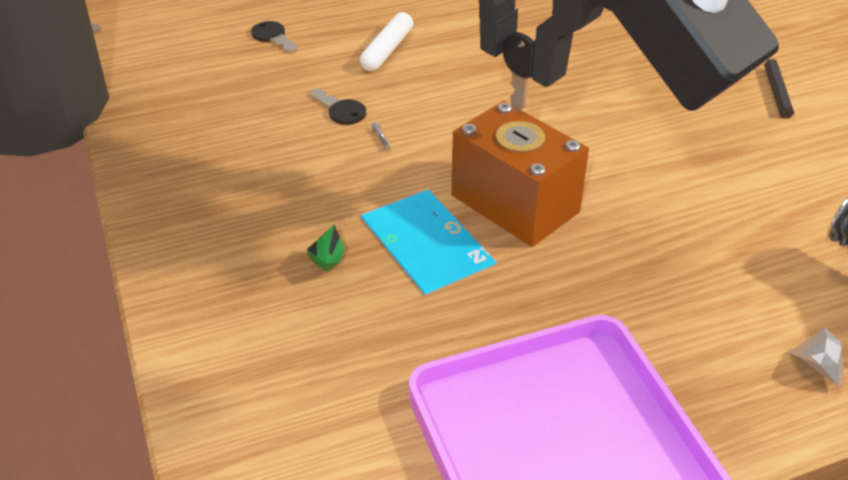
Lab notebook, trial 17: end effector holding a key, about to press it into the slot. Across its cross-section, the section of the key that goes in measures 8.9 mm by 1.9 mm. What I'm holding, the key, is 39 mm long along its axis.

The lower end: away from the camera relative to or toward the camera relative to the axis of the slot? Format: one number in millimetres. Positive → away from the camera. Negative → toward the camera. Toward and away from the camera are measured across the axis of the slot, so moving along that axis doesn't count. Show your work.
Lower end at [516, 109], slot at [520, 135]
Gap along the axis ≈ 12.8 mm
Pushed straight in, it lands at [514, 132]
Its miss has a component of 3.1 px away from the camera
Scale that way ≈ 1.29 px/mm
Offset = 3.1 / 1.29 = 2.4 mm
Answer: 2.4
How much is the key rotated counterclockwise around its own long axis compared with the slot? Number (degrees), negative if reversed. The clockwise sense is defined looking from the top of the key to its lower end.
0
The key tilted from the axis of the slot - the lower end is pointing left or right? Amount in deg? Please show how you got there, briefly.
Lower end at [516, 109]
30 mm back along its center line: [521, 53]
If it were straight, that would be at [520, 53]
The difference has a component of 1.6 px right
At about 2.3 px/mm, that's 1.6 / 2.3 = 0.7 mm
Its top leans asin(0.7 / 30) = 1° that way, so its lower end points left
Answer: 1° left
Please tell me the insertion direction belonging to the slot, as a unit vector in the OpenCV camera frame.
[0.00, 0.74, 0.67]
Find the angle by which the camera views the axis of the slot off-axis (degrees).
53
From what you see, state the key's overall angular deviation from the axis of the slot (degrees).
1
